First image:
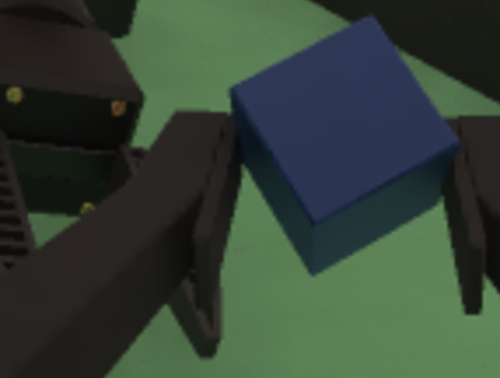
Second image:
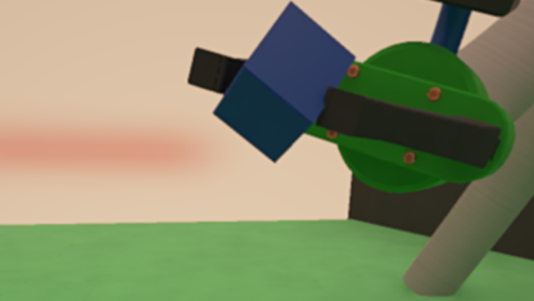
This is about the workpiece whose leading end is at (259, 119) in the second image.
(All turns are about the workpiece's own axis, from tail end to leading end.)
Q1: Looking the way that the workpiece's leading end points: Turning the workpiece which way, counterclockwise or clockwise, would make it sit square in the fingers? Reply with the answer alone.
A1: clockwise
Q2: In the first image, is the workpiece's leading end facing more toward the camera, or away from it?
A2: away
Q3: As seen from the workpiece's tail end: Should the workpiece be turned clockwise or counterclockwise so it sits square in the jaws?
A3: clockwise
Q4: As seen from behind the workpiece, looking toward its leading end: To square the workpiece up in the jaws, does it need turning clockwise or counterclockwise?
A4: clockwise
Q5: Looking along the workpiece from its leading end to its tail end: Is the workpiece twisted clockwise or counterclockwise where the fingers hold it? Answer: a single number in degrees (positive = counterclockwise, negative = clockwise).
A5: -32
